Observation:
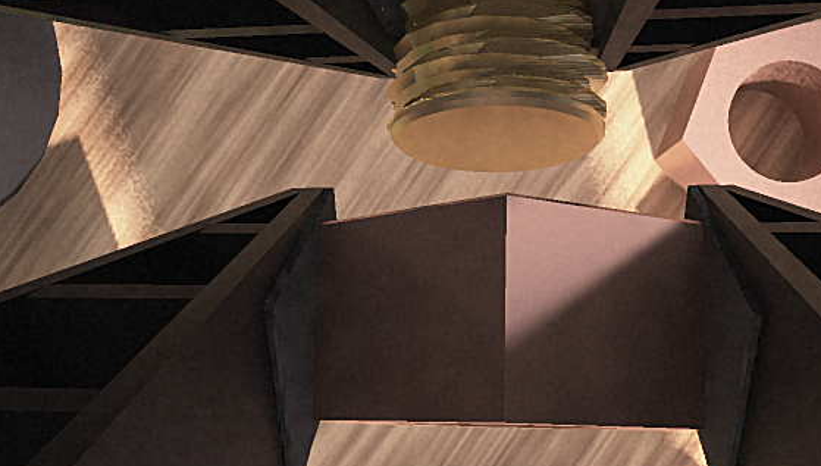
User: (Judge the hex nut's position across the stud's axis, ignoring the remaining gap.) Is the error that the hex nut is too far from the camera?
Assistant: Yes

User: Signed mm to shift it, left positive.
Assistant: 1 mm

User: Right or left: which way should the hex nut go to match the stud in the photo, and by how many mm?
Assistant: Left, 1 mm
